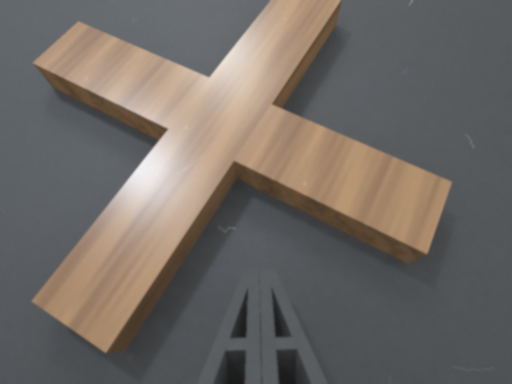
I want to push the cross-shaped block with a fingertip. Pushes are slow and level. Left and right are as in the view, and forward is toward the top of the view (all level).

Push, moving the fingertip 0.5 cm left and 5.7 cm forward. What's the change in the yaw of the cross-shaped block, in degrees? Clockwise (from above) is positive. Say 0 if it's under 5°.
-11

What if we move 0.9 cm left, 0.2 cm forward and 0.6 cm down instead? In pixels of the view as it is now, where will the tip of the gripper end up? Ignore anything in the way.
(229, 283)
